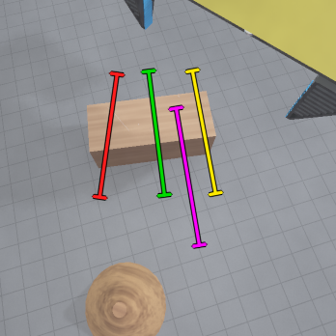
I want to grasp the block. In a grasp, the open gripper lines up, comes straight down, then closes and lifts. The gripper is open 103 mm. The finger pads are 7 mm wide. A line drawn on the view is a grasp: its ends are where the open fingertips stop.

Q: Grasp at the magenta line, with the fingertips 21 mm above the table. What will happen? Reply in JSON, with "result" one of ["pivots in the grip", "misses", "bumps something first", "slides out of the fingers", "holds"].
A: {"result": "bumps something first"}
